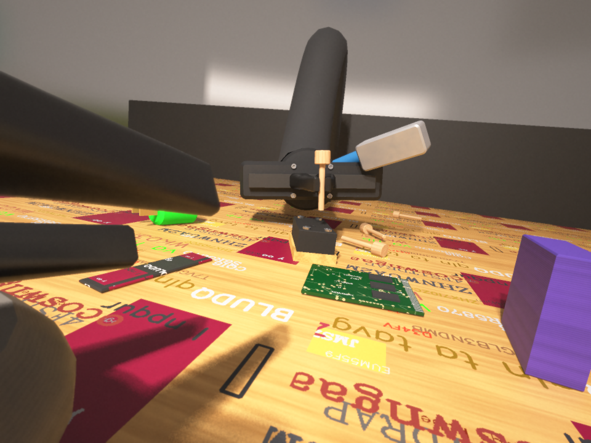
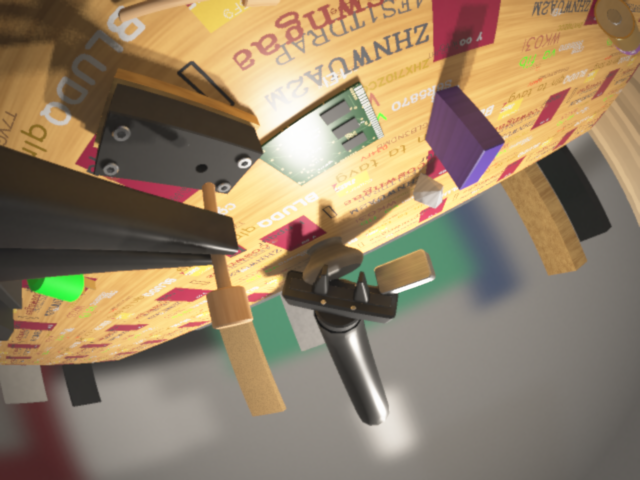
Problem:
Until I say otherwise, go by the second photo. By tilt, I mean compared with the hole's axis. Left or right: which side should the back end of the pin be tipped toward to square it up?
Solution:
Right
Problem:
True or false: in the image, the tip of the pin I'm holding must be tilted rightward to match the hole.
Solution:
False
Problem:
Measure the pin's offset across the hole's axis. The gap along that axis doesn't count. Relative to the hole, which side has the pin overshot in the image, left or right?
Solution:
Right
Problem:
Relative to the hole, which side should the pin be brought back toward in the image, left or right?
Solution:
Left
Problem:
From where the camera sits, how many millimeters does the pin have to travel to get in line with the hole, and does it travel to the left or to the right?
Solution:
1.2 mm, to the left
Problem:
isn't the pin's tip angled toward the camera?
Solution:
yes
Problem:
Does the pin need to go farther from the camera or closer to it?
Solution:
Farther from the camera, by 4.7 mm.
